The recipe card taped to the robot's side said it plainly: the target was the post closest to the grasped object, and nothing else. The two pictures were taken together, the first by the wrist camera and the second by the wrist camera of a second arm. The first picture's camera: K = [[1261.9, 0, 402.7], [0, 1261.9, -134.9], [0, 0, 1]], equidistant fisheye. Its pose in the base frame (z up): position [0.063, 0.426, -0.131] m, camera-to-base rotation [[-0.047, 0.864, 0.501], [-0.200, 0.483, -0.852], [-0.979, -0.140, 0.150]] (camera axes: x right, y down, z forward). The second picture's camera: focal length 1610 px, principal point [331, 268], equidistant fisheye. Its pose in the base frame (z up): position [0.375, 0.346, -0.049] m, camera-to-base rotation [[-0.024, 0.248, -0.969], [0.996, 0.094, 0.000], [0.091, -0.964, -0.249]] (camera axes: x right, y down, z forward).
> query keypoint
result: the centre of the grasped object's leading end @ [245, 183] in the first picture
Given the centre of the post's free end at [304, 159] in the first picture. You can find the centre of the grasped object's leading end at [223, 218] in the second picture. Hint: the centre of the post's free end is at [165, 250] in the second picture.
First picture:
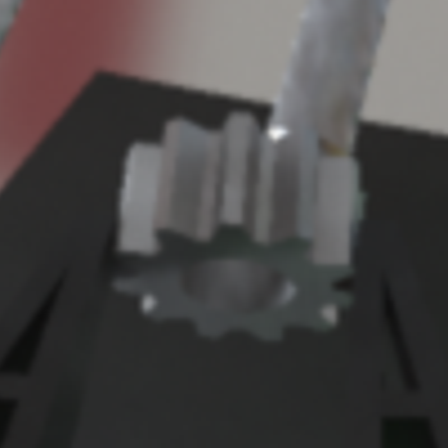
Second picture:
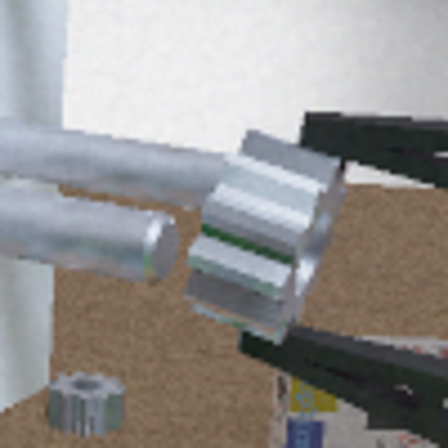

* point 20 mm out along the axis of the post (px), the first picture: [259, 317]
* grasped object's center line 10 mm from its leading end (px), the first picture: [238, 261]
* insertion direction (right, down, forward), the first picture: [0.20, -0.74, 0.64]
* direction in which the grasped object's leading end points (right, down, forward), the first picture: [0.00, -0.68, 0.73]
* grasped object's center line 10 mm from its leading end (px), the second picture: [291, 243]
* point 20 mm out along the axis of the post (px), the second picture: [301, 276]
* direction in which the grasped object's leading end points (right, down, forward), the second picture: [-0.93, -0.34, 0.16]
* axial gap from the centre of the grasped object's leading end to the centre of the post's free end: 6.4 mm
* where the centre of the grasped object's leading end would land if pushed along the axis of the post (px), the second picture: [181, 211]
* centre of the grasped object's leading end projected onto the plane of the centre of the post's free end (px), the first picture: [260, 134]

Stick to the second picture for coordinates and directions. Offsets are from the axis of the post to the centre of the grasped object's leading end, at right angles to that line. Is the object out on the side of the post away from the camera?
Yes

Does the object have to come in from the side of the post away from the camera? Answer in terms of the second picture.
Yes

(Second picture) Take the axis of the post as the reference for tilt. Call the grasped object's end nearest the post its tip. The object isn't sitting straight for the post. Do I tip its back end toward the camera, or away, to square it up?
Toward

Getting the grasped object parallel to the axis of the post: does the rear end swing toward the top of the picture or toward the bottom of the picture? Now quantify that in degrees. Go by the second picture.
10° up

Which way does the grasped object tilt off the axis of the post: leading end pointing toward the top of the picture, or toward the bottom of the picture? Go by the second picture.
up
